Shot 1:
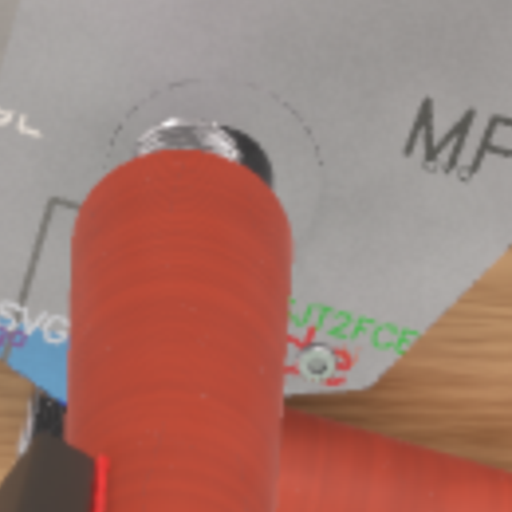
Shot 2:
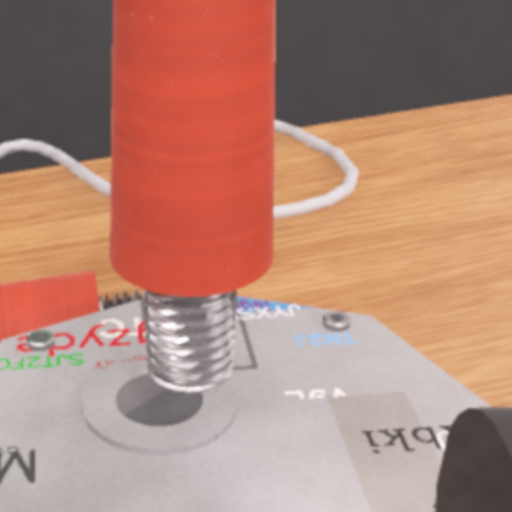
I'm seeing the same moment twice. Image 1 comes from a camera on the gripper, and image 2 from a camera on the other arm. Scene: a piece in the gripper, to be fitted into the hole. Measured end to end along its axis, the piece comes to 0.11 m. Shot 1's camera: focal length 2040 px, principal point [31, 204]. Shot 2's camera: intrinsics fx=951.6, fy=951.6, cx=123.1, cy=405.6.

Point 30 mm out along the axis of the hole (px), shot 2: [157, 261]
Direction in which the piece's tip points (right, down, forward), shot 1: [0.09, -0.43, 0.90]
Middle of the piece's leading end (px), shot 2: [189, 368]
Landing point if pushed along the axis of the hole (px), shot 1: [187, 138]
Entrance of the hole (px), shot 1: [212, 181]
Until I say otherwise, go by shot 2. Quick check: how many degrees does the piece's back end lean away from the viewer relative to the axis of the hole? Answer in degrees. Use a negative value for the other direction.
0
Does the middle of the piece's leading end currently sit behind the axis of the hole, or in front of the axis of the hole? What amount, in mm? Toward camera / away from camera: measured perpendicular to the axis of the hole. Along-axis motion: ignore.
5 mm in front
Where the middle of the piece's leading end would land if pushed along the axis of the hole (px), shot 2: [189, 413]
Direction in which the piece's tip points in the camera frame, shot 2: [0.03, 0.79, 0.62]
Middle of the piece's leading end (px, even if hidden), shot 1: [185, 169]
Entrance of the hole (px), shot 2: [159, 398]
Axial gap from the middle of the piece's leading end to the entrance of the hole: 10 mm
